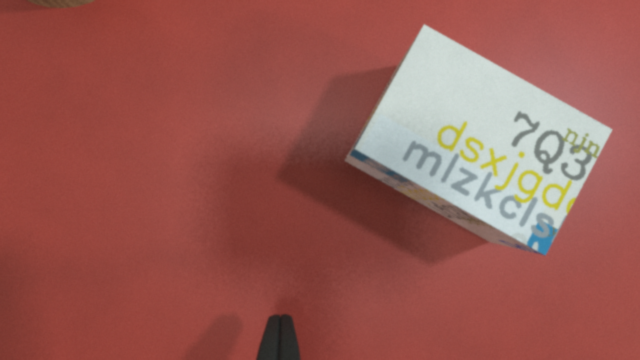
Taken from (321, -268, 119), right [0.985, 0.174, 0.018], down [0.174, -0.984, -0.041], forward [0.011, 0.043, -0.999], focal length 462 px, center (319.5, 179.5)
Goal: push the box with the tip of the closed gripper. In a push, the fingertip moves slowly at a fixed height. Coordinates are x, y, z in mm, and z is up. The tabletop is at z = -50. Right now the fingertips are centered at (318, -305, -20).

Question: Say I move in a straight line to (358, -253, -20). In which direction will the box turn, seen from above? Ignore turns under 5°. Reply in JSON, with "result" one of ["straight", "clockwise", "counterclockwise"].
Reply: {"result": "straight"}
